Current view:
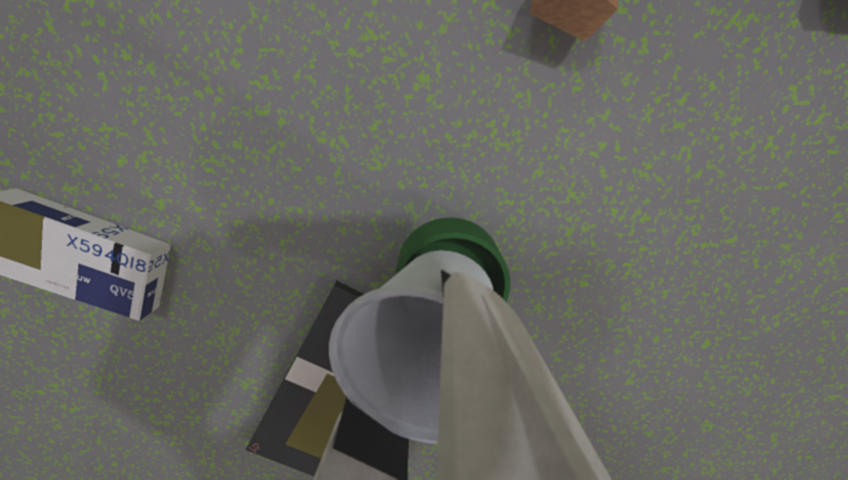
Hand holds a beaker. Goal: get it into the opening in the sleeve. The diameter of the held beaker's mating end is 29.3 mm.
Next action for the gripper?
Swing the beaker's back end 14° right, pivoting on its leading end. Move the beaker 2.2 mm right. Then slide it straight in.
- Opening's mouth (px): (452, 287)
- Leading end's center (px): (445, 293)
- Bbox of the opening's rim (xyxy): [399, 238, 504, 332]
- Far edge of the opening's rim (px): (457, 332)
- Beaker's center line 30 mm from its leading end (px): (421, 359)
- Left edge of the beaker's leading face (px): (401, 293)
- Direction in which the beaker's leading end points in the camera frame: [0.25, -0.37, 0.90]
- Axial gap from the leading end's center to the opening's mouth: 3.9 mm
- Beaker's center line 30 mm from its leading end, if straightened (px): (453, 357)
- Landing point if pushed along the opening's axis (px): (445, 287)
